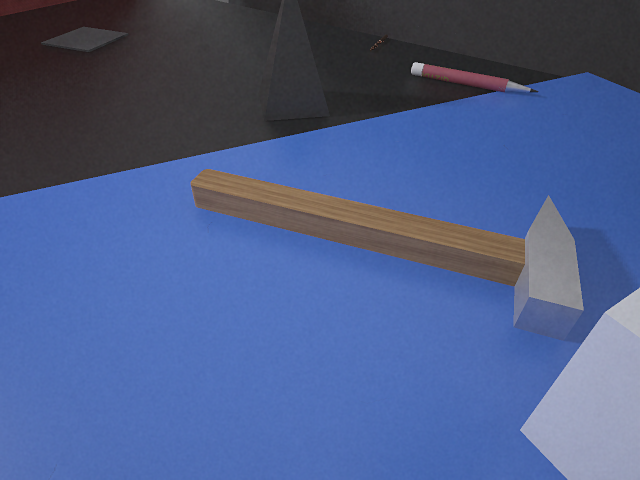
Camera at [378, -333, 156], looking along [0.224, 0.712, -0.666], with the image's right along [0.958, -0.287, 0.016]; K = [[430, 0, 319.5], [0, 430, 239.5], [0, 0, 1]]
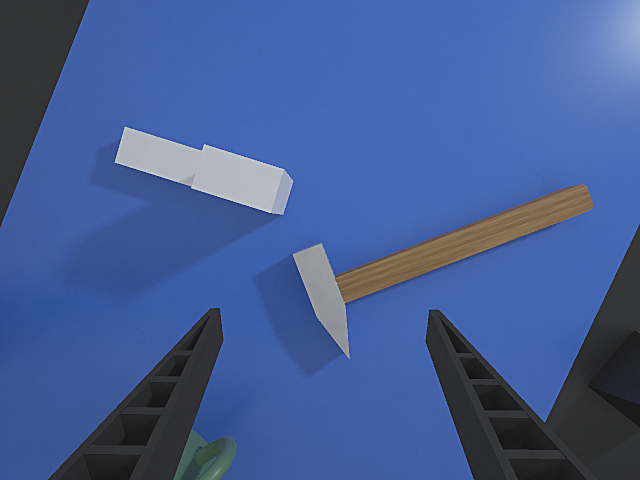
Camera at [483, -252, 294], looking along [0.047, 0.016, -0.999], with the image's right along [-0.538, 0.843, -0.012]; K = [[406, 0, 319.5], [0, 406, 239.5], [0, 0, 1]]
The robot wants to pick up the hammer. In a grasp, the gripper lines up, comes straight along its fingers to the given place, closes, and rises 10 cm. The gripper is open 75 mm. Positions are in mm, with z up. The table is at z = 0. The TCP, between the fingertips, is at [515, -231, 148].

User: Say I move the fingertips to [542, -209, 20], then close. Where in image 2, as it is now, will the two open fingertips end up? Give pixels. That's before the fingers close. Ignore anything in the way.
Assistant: [276, 326] and [386, 327]

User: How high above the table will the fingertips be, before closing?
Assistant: 20 mm

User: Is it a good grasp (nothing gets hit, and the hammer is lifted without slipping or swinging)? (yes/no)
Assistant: no
